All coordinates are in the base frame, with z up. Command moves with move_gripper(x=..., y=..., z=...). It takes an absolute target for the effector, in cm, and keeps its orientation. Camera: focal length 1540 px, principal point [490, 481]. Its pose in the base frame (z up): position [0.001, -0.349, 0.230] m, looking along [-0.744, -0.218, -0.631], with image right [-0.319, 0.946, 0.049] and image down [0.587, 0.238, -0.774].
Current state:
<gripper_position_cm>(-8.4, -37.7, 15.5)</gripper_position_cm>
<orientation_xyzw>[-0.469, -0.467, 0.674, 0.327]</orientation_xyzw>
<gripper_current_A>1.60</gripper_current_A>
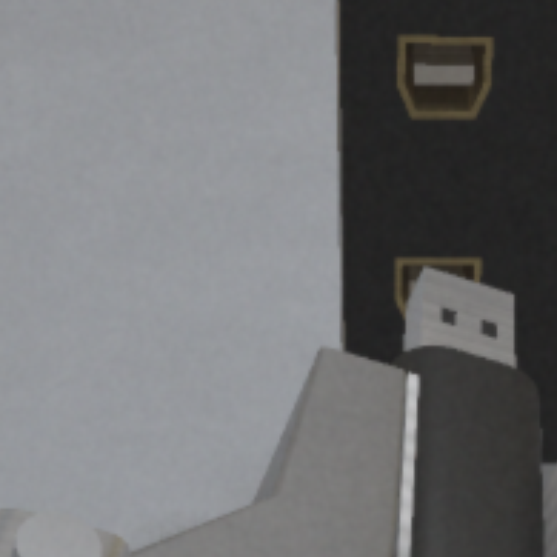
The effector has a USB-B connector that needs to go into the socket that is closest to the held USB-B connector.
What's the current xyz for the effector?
(-8.4, -37.7, 15.5)
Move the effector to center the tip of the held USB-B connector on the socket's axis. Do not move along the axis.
move_gripper(x=-8.5, y=-37.6, z=15.6)
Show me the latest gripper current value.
1.60 A
